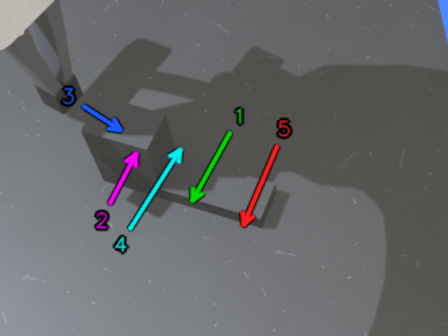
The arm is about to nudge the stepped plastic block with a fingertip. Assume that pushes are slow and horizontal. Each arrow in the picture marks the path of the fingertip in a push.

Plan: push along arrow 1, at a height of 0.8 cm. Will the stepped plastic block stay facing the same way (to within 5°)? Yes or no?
No
